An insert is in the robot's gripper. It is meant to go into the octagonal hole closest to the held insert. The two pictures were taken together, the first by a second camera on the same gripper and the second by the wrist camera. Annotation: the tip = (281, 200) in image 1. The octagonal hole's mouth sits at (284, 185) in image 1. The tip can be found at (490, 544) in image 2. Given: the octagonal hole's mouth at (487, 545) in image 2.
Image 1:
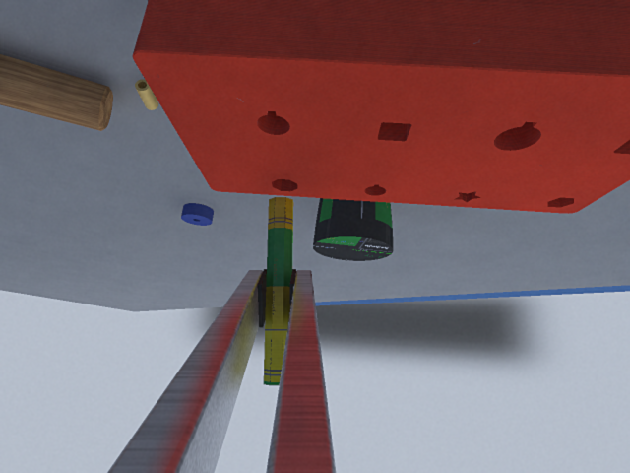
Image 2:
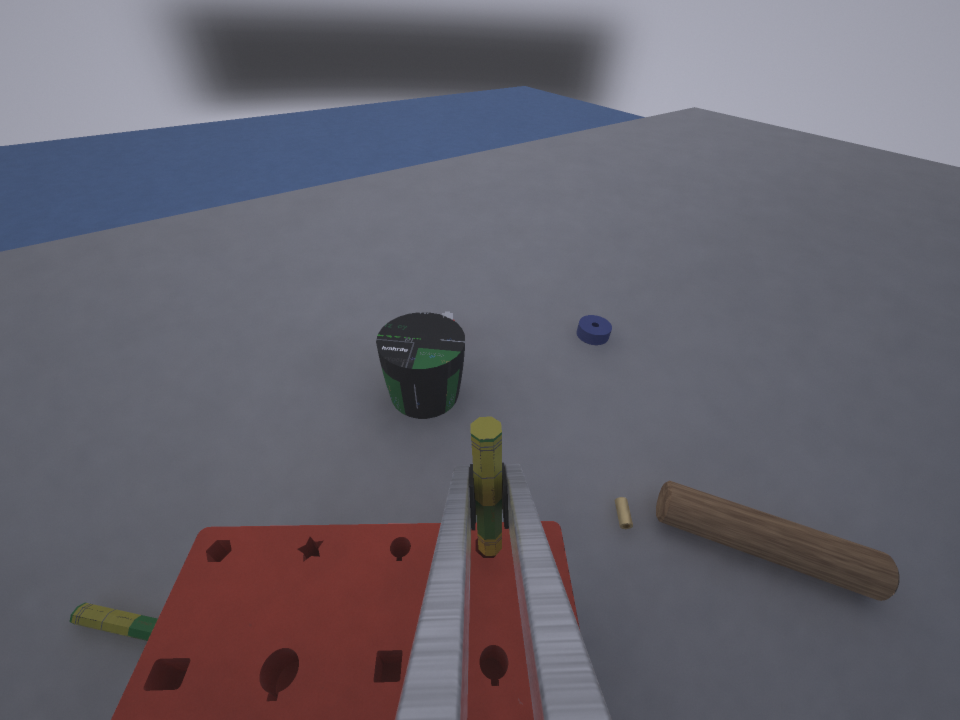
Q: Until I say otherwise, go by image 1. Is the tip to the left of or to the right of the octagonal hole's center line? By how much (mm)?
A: Left, 0.7 mm

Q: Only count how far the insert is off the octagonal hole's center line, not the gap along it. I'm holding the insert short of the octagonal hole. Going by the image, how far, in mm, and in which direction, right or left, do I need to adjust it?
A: 0.7 mm, right

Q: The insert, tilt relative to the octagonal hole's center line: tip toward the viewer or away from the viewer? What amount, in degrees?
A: Toward, 5.2°

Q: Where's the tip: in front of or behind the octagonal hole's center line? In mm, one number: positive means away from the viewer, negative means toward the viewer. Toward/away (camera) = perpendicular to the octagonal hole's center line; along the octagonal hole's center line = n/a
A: -3.3

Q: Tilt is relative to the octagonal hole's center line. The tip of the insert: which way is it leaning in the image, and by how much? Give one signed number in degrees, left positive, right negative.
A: 4.9°

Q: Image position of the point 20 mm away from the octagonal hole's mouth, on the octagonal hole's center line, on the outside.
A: (279, 230)

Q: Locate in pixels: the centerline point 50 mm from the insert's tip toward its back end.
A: (278, 327)

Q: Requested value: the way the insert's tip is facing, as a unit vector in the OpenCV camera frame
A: [0.00, -0.97, 0.23]

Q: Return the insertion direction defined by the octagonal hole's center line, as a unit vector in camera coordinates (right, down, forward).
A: [0.07, -0.94, 0.32]

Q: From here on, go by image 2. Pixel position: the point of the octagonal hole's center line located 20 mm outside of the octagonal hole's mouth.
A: (490, 523)

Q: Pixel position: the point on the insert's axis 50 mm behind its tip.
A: (487, 467)

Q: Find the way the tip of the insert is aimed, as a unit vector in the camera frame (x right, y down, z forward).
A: [0.03, 0.80, 0.60]

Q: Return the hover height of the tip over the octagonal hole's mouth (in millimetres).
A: 8.7 mm

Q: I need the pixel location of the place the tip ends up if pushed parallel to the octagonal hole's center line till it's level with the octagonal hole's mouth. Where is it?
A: (488, 553)

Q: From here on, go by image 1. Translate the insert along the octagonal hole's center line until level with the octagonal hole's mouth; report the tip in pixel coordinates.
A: (283, 181)

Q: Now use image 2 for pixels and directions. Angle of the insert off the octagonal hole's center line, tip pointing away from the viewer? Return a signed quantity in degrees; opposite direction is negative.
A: -5.0

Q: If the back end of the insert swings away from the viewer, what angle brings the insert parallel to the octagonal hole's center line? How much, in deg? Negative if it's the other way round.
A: -5.0

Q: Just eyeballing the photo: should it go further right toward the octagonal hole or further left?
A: It should go further left.

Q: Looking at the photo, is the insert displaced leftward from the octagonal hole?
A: No
